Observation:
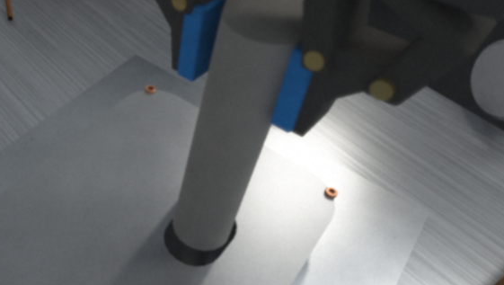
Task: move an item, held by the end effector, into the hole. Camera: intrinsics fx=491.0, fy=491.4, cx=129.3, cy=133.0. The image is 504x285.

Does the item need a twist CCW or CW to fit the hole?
It needs a 22° twist CW.
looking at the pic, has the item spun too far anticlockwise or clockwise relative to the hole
anticlockwise
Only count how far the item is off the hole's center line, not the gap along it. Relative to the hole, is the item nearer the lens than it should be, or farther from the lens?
Farther
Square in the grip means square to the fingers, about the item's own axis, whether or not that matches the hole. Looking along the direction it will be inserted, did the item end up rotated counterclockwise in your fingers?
Yes
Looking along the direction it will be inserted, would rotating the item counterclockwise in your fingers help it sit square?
No
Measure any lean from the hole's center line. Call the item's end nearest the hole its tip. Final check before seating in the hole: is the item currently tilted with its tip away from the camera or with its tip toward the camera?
It is tilted with its tip 2° toward the camera.
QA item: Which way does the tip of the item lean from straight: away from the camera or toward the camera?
The tip leans 2° toward the camera.
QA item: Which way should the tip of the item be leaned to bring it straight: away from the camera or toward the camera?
The tip should be leaned 2° away from the camera.
